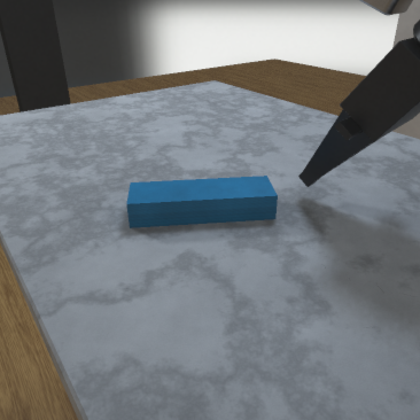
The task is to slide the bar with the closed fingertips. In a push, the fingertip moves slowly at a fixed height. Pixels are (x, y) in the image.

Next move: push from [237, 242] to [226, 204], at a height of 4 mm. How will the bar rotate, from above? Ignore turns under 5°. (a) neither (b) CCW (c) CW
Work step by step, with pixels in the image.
In the image, it goes mostly up.
The center of mass is at [201, 200]. Projected to the push's height, it's at [201, 208].
The push's line passes right of the center of mass.
Pushing up, right of the center of mass, turns it counterclockwise.
Answer: b
